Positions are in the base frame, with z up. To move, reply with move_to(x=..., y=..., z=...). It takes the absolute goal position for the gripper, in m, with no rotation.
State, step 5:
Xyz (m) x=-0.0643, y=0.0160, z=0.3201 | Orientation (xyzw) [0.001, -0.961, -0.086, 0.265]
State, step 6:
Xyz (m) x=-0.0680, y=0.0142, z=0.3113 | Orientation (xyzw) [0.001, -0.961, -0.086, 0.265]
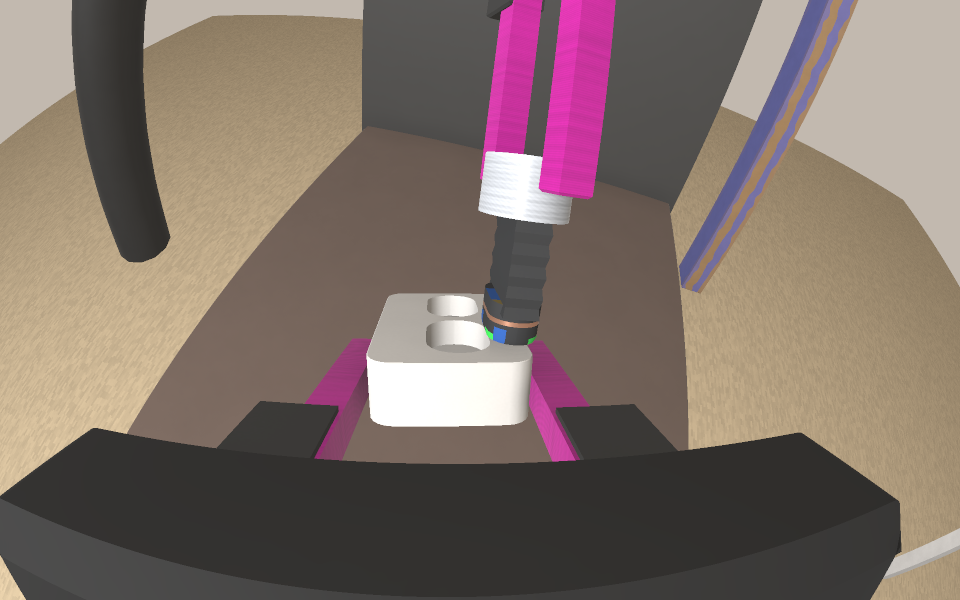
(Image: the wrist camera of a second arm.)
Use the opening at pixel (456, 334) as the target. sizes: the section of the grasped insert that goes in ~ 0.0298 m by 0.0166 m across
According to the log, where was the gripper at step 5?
x=-0.0643, y=0.0160, z=0.3201
